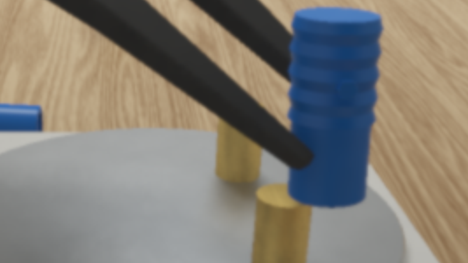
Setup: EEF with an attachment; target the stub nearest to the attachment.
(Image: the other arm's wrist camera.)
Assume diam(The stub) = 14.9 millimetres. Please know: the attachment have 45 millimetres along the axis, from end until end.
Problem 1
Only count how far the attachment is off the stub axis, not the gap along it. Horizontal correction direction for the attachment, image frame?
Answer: left
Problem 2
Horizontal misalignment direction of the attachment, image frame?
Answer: right
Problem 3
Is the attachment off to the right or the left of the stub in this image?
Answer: The right
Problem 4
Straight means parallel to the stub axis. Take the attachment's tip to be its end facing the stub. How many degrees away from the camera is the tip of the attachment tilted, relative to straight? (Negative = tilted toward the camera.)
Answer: -5°
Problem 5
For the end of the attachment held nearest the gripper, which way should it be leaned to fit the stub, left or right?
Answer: right
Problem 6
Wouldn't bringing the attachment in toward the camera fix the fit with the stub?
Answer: No
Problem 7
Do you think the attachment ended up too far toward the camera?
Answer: Yes
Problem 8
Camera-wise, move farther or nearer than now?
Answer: Farther
